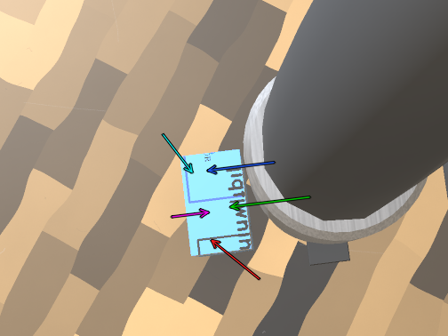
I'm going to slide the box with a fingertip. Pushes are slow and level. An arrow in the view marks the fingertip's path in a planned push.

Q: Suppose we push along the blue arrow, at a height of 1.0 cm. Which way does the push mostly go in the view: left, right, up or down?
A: left

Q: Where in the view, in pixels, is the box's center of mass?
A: (219, 206)

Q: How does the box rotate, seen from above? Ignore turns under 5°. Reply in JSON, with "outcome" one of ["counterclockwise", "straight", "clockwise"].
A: {"outcome": "counterclockwise"}
